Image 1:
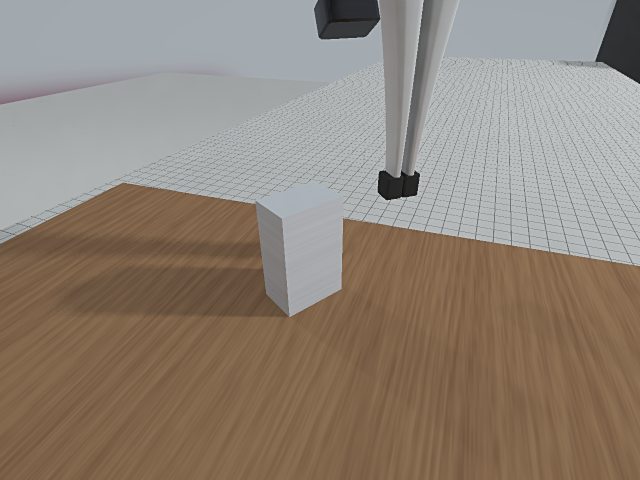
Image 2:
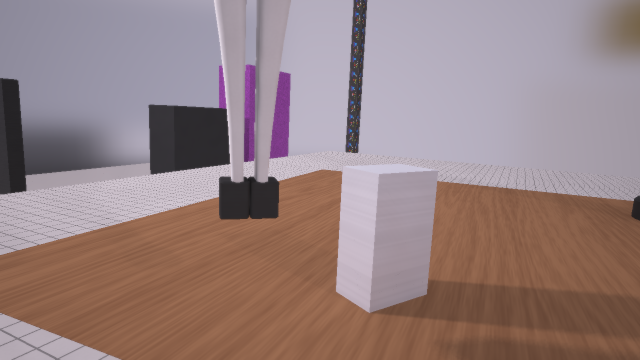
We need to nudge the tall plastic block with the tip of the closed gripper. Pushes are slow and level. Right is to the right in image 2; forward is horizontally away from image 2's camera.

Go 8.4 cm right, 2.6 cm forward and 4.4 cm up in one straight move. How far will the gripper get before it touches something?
All the way
